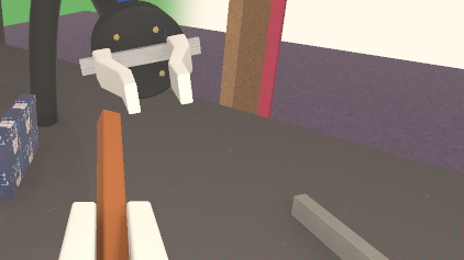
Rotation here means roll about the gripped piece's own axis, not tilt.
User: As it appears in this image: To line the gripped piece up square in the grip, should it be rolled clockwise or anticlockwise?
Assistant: Anticlockwise
